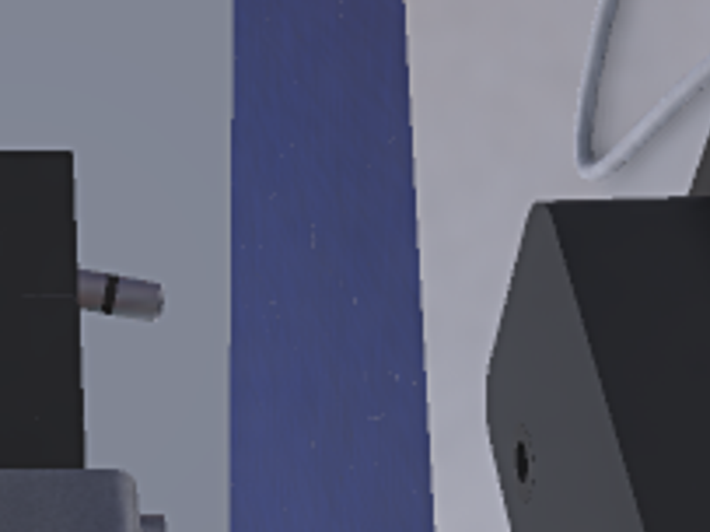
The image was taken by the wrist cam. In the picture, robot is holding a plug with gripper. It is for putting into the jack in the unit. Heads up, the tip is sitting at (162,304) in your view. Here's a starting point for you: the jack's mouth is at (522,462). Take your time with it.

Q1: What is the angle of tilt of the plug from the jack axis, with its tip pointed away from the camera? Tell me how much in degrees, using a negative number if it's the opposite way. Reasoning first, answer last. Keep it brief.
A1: If it were straight, the plug would be seen about 86° from end-on
It's seen about 85° from end-on
Its back end leans 86 - 85 = 1° nearer to the camera, so its tip points further from the camera
So: 1
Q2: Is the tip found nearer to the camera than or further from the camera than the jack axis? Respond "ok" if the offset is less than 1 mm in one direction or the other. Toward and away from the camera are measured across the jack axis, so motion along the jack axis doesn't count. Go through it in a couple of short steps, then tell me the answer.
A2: Tip at (162,304), jack at (522,462)
Gap along the axis ≈ 35.3 mm
Pushed straight in, it lands at (571,292)
Its miss has a component of 56.1 px nearer to the camera
Scale that way ≈ 3.06 px/mm
Offset = 56.1 / 3.06 = 18.3 mm
So: Nearer
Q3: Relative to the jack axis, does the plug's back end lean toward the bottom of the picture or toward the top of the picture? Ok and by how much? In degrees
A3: 12° up
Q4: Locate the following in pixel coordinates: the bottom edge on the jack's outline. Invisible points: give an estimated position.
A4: (523,484)
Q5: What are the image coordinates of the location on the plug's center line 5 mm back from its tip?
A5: (105,293)
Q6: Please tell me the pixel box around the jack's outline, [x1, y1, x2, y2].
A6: [516, 440, 528, 484]
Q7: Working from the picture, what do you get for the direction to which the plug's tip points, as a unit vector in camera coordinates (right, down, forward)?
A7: [0.98, 0.18, 0.00]
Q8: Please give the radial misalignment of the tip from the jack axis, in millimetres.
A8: 23.9
